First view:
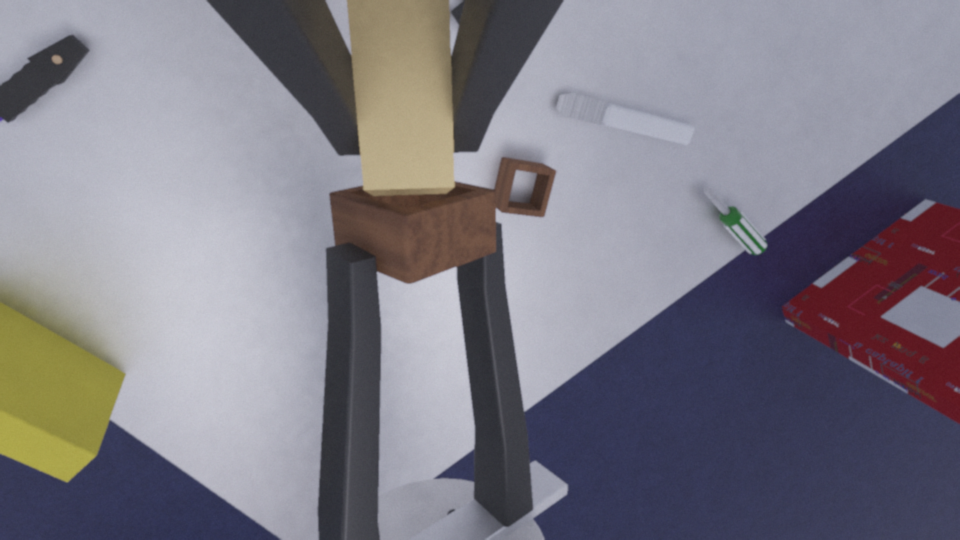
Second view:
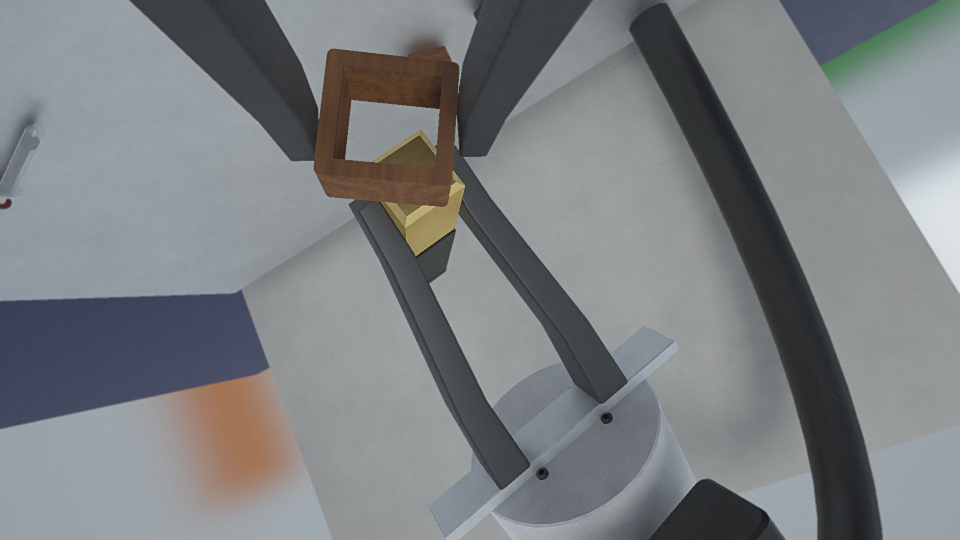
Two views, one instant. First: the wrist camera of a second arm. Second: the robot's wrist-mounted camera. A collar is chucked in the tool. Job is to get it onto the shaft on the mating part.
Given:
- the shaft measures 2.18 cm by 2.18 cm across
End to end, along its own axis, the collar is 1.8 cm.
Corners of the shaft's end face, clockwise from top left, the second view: (369, 168), (419, 134), (456, 182), (406, 216)
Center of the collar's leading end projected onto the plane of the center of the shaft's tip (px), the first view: (412, 178)
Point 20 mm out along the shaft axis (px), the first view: (414, 258)

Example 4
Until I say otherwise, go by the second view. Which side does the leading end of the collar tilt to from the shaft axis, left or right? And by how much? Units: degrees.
0°
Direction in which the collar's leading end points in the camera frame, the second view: [-0.12, 0.19, 0.98]
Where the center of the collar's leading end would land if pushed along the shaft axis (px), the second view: (392, 150)
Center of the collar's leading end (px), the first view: (413, 191)
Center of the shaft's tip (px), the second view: (413, 175)
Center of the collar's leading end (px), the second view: (392, 145)

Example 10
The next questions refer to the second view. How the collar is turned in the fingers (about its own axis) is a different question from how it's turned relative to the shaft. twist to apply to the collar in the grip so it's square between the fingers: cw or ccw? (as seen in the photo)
ccw

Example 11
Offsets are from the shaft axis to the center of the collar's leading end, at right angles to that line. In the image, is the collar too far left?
Yes

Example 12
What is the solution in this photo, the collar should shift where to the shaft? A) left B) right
B
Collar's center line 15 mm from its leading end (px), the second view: (389, 121)
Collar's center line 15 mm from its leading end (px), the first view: (415, 242)
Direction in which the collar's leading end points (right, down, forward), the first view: [-0.01, -0.93, -0.37]
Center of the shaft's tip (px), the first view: (410, 186)
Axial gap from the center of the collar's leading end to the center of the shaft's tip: 3.6 mm
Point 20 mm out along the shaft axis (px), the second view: (412, 147)

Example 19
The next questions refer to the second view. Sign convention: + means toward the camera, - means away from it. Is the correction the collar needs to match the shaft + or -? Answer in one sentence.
The correction is +.

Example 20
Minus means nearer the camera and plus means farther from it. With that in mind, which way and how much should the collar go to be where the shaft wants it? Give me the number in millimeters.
-7.8 mm
